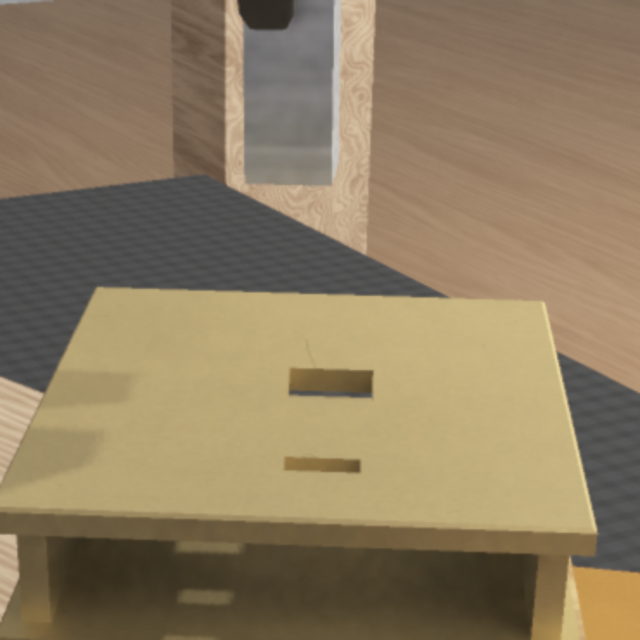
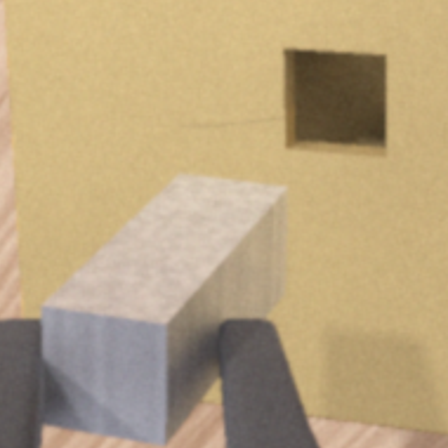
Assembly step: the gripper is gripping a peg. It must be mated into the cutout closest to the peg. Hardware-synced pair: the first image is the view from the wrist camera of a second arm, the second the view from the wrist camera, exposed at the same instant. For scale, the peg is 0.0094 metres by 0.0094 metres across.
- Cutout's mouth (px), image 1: (330, 383)
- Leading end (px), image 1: (292, 172)
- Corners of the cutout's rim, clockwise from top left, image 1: (289, 367), (373, 370), (372, 400), (284, 397)
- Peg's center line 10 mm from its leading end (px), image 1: (292, 78)
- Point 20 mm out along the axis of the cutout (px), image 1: (334, 209)
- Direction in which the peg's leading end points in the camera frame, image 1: [0.00, 0.86, 0.51]
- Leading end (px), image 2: (232, 233)
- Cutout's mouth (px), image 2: (335, 102)
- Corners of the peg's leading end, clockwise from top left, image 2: (179, 173), (288, 186), (285, 293), (179, 277)
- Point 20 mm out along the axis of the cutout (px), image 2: (264, 167)
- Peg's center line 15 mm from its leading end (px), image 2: (172, 299)
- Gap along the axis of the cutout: 23 mm
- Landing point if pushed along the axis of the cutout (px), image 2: (318, 150)
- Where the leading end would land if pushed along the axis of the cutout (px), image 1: (289, 377)
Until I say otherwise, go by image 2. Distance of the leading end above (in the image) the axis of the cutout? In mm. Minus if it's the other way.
-5
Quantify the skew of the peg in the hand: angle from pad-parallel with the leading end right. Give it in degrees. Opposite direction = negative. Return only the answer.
+21
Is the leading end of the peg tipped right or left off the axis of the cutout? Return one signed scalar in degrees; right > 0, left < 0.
-2
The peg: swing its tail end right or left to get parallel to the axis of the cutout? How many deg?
2° left
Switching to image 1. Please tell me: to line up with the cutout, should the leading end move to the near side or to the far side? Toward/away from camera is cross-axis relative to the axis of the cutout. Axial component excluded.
Near side
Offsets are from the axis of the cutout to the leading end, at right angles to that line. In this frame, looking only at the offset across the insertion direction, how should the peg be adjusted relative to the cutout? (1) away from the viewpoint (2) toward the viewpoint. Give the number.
2
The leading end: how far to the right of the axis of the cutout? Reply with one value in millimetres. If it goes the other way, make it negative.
-5
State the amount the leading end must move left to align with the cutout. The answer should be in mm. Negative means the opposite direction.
-5
